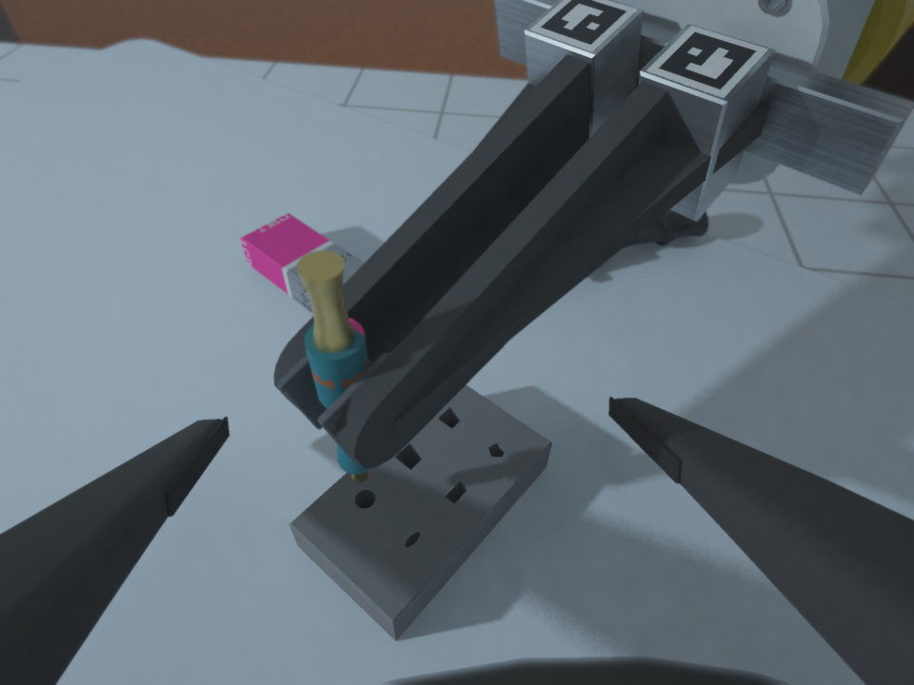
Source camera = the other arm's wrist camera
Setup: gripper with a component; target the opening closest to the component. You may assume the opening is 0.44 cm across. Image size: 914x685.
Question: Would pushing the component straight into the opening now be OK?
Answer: Yes. It's lined up and straight, so slide it straight in.
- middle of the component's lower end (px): (361, 475)
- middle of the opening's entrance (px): (365, 499)
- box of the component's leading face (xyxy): [354, 469, 368, 482]
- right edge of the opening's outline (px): (375, 496)
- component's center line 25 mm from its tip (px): (346, 400)
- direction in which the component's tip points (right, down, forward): [-0.02, 0.67, 0.74]
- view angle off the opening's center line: 29°

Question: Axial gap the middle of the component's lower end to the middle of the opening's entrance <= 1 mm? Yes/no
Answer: no
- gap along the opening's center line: 9.3 mm
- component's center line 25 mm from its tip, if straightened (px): (347, 399)
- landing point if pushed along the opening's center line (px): (365, 498)
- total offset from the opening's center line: 0.2 mm
